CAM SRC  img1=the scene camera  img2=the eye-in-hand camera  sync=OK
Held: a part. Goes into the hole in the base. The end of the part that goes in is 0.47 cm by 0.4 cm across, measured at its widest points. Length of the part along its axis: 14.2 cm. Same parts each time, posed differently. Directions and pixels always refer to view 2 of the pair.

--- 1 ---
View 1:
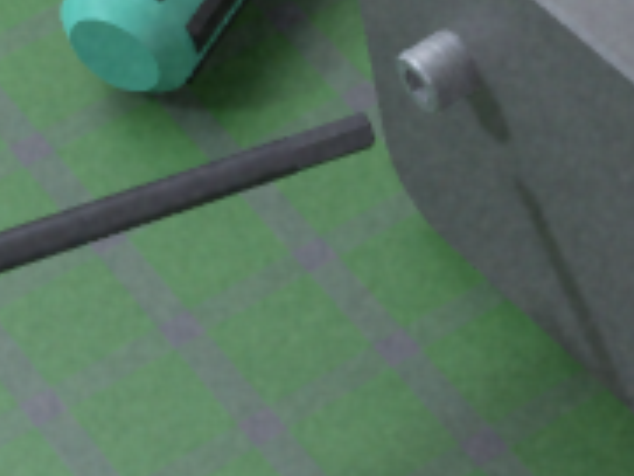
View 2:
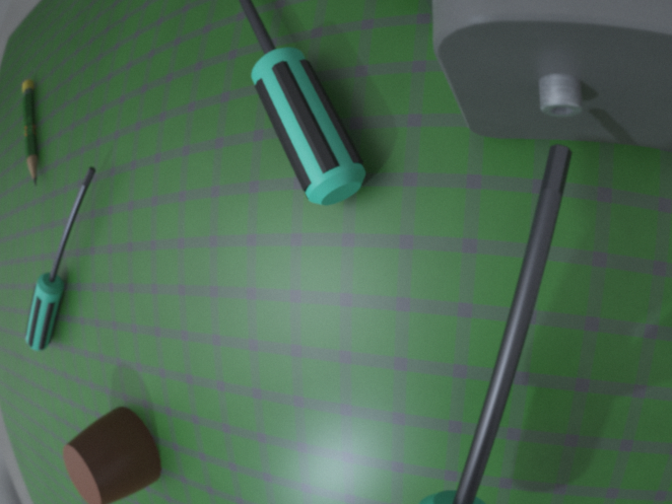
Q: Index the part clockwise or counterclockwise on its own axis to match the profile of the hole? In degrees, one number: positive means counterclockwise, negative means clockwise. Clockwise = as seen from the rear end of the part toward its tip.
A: 0.7
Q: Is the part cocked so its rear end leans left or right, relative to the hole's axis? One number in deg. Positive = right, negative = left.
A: -13.1
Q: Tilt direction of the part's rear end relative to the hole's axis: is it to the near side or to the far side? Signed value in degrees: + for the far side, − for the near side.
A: -6.1
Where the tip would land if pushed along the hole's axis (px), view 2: [559, 114]

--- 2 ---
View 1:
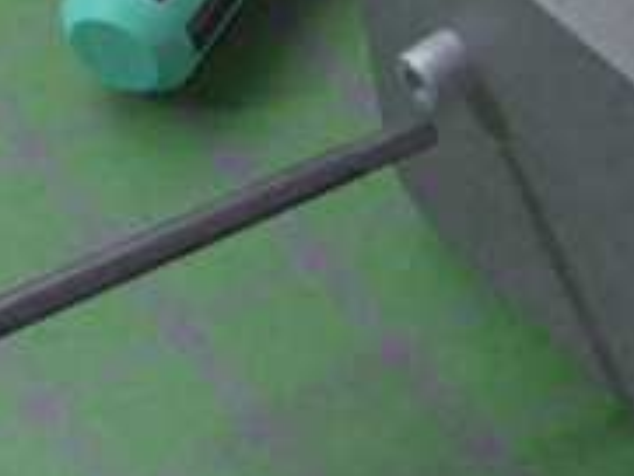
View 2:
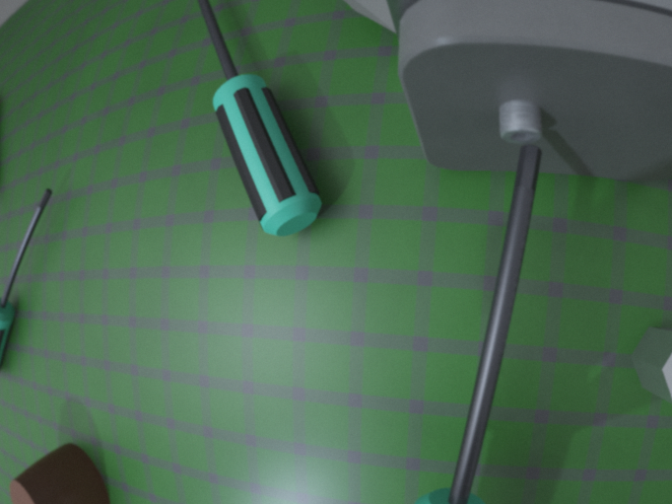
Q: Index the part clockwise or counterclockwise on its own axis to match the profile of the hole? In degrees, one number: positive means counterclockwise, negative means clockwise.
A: -2.2
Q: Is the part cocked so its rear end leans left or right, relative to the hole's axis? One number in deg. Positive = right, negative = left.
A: -11.1
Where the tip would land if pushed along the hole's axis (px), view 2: [531, 145]

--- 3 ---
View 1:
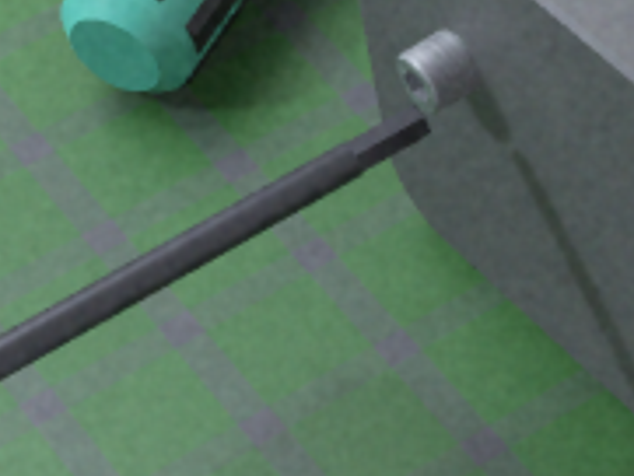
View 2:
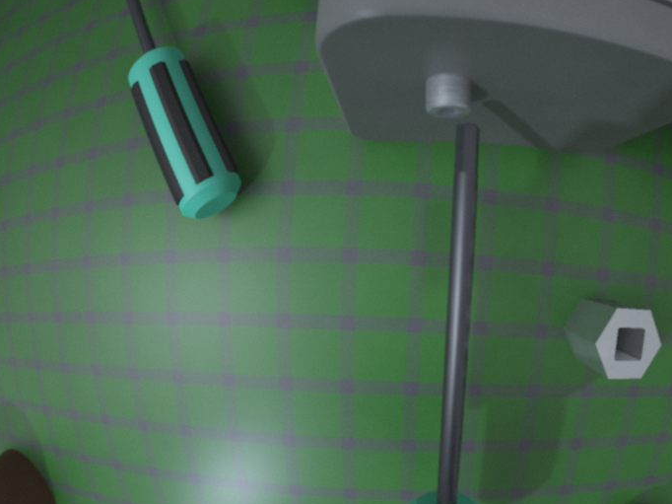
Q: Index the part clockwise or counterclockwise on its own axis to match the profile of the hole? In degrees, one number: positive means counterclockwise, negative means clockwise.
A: 5.9
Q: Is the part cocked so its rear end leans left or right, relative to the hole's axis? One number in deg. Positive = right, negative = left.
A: -3.3
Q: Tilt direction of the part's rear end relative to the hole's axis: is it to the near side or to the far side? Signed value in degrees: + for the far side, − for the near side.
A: -0.7
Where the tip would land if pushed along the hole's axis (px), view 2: [467, 115]

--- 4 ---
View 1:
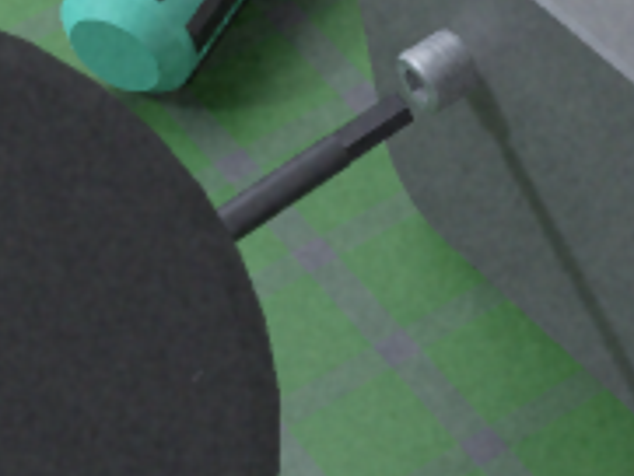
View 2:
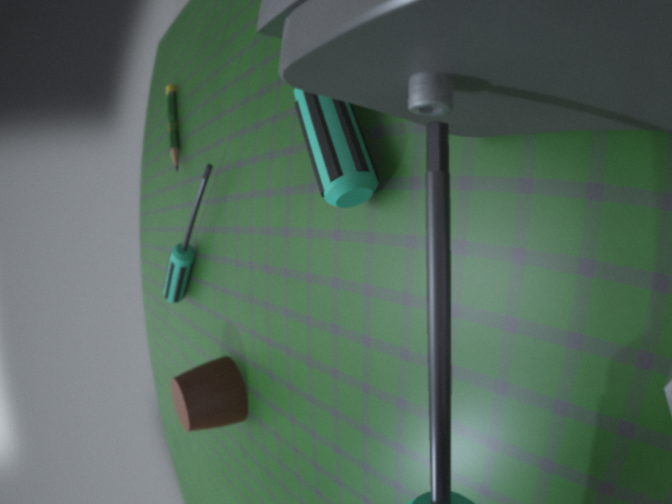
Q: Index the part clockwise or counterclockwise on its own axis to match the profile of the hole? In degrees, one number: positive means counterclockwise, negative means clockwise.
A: 15.0
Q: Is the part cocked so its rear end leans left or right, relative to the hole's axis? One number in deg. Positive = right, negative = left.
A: 1.7
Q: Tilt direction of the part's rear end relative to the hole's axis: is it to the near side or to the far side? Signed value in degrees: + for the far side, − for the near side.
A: -1.6
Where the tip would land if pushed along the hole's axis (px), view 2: [437, 111]

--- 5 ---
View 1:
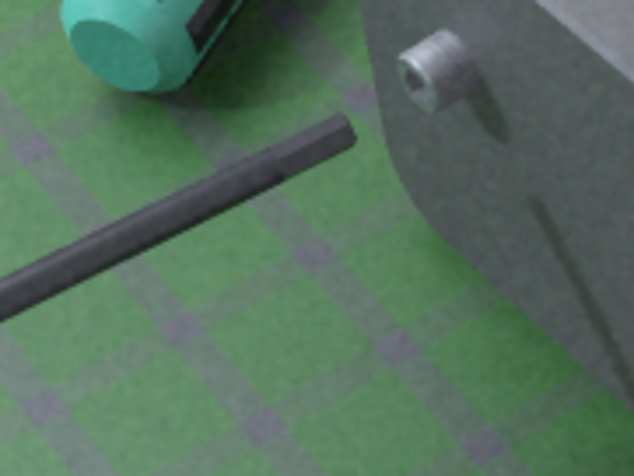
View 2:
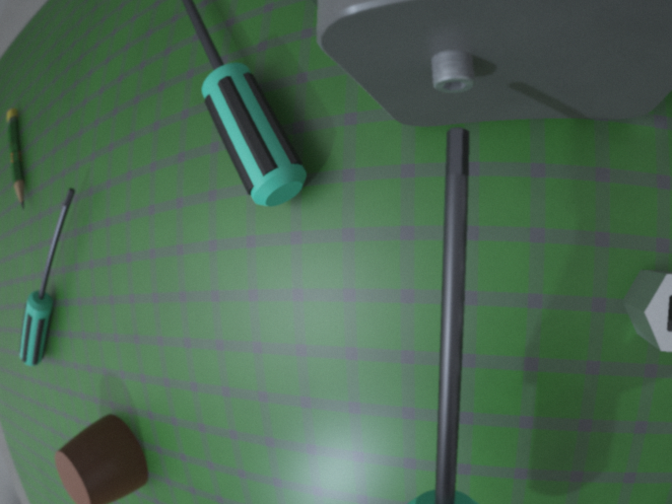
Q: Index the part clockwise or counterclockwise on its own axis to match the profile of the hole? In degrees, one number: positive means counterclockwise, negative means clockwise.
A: -0.5
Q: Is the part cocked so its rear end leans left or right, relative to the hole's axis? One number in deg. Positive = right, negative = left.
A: -5.3
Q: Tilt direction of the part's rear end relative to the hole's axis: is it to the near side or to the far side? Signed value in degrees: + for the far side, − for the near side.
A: -2.0
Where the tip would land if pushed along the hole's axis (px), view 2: [454, 85]
